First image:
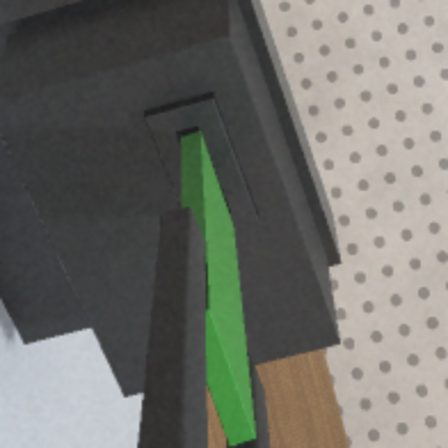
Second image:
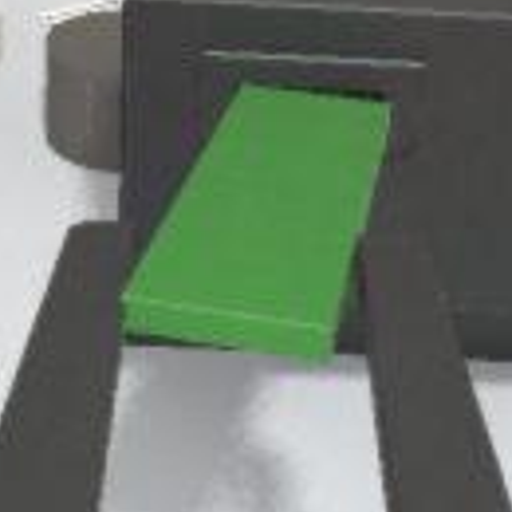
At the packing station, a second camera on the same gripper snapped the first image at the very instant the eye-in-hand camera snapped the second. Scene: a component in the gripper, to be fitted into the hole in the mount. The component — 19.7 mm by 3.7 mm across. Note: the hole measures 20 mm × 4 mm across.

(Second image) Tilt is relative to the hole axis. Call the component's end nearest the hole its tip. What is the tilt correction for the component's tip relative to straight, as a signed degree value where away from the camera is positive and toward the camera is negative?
-7°
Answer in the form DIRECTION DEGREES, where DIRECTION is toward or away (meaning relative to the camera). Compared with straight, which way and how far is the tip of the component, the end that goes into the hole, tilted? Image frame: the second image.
away 7
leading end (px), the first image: (207, 181)
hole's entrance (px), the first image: (203, 173)
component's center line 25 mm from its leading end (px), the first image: (211, 251)
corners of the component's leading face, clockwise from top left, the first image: (181, 136), (200, 130), (233, 226), (214, 232)
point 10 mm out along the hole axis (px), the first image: (203, 208)
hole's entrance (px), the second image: (310, 103)
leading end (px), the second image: (315, 106)
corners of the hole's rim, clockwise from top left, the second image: (236, 85), (386, 93), (383, 120), (234, 113)
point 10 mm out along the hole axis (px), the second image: (313, 138)
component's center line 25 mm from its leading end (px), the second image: (283, 184)
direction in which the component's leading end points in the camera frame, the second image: [0.17, -0.31, 0.94]
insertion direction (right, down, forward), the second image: [-0.02, -0.40, 0.91]
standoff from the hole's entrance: 2.2 mm
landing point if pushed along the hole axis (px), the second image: (314, 99)
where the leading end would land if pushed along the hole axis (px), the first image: (207, 174)
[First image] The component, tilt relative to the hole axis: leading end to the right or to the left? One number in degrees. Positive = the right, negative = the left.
-1
